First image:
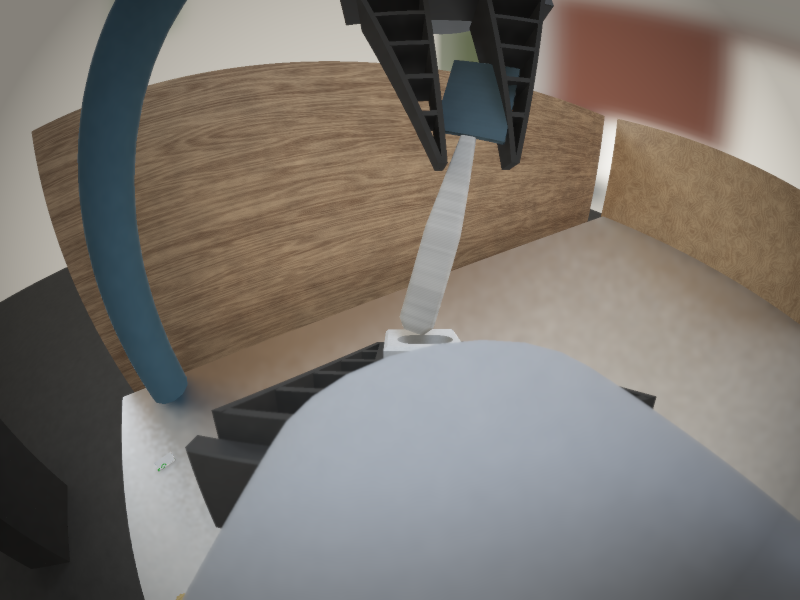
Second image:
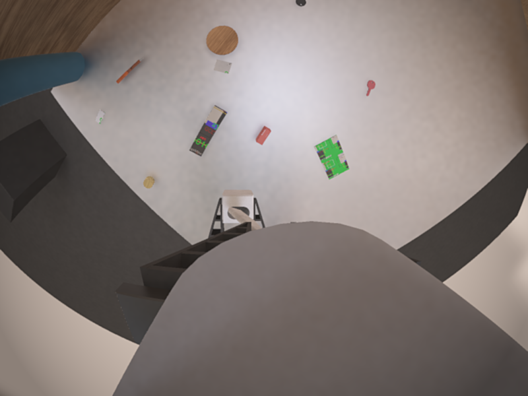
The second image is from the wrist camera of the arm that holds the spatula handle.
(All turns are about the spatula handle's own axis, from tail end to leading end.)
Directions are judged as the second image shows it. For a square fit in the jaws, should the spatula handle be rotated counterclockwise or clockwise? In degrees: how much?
counterclockwise, 20°
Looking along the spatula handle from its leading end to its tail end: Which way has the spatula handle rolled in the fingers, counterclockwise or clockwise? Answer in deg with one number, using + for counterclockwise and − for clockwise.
20
